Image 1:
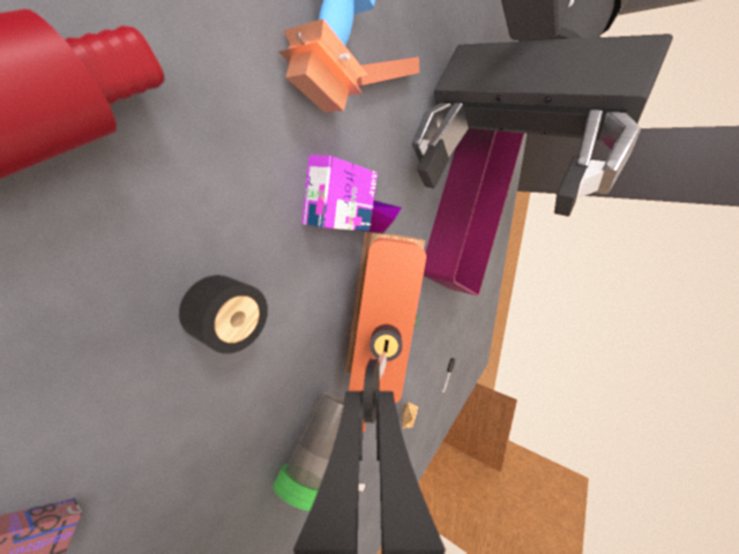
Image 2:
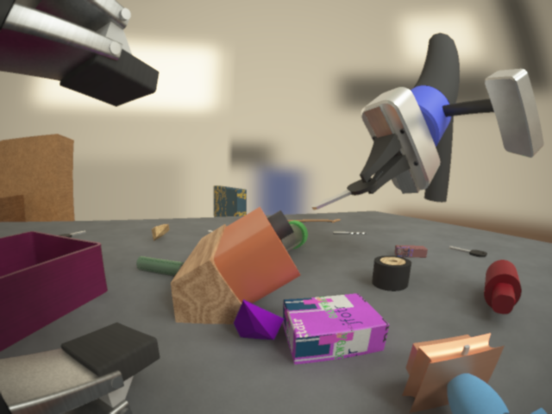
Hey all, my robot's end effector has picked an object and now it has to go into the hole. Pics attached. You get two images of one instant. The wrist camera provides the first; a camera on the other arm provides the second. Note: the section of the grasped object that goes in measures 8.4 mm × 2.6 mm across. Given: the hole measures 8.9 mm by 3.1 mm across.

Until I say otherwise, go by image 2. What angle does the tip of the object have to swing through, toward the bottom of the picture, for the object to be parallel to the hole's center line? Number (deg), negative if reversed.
8.0
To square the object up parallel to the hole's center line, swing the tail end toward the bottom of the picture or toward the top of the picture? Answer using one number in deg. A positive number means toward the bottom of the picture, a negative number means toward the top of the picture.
-8.0
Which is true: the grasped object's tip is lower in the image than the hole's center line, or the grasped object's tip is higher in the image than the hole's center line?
lower
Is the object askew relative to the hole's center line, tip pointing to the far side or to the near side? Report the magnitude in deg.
far side, 5.7 degrees
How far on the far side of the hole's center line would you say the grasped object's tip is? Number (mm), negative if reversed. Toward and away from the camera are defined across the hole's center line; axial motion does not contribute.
-1.0
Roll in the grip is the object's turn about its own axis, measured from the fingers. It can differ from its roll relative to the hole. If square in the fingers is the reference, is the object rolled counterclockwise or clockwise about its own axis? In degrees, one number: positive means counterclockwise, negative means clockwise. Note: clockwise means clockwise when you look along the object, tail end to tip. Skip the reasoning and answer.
-0.7
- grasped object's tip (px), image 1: (383, 359)
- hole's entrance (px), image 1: (386, 346)
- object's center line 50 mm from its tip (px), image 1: (370, 394)
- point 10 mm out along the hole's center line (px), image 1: (386, 352)
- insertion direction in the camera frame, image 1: [0.06, -0.17, 0.98]
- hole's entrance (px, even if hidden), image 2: (287, 221)
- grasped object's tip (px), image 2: (312, 208)
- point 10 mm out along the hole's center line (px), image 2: (297, 214)
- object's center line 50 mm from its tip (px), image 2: (367, 183)
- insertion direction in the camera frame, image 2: [-0.86, 0.51, -0.05]
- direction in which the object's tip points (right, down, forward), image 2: [-0.92, 0.40, 0.06]
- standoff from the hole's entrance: 22.4 mm
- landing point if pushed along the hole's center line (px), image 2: (288, 222)
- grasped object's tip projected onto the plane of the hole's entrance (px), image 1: (384, 343)
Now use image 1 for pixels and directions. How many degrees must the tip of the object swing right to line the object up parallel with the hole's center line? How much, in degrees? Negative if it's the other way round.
-5.6
